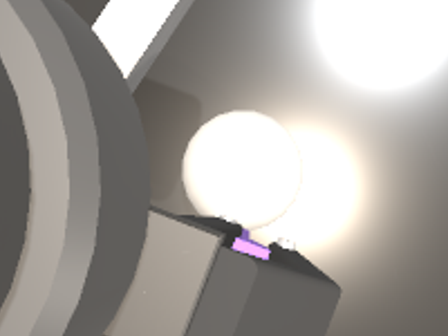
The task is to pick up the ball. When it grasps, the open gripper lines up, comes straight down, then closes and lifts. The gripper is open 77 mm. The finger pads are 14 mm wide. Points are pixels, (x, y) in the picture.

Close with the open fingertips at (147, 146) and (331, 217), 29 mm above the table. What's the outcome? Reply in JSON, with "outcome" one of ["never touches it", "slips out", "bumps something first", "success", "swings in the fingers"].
{"outcome": "success"}
